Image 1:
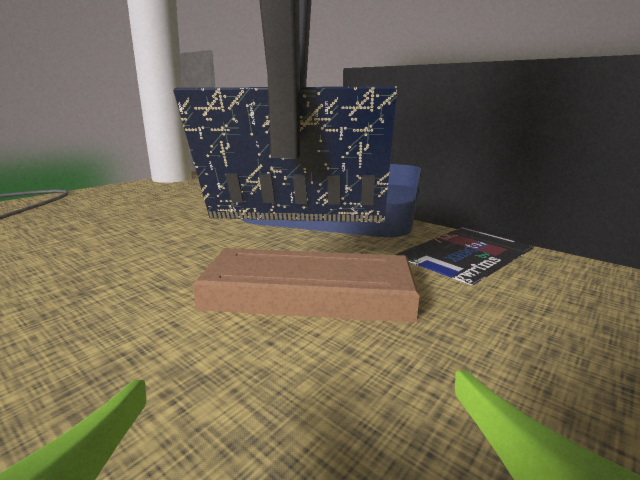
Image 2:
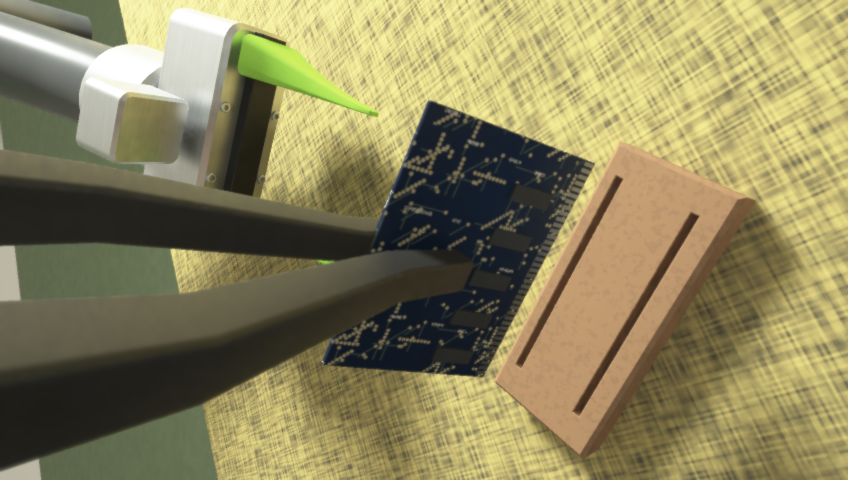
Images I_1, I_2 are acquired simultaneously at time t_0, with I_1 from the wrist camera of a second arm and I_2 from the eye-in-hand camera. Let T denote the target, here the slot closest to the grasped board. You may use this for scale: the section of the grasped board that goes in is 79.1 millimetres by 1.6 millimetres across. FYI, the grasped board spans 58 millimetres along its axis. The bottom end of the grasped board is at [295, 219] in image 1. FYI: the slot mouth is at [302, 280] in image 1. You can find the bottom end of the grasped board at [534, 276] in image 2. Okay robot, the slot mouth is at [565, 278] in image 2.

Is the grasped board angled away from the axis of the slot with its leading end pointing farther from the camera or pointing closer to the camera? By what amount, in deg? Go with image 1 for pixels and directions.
farther, 20 degrees

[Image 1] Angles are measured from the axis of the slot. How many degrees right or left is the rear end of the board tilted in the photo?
4° left.

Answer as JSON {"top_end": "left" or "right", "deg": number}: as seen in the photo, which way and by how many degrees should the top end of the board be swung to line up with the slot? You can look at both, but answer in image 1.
{"top_end": "right", "deg": 4}

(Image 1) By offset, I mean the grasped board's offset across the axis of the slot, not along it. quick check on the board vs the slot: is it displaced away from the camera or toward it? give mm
away from the camera, 3 mm

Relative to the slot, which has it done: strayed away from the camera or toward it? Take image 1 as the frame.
away
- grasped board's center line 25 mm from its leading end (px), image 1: [290, 170]
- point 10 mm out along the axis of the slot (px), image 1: [302, 260]
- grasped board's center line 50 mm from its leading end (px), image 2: [398, 248]
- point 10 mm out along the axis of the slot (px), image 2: [552, 279]
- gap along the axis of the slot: 29 mm
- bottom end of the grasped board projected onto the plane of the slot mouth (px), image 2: [575, 273]
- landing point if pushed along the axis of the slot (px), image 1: [296, 277]

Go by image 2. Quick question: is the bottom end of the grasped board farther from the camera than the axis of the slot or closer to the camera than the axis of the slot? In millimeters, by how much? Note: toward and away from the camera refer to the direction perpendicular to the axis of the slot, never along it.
closer, 4 mm

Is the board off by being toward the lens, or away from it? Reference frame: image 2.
Toward the lens, 4 mm.
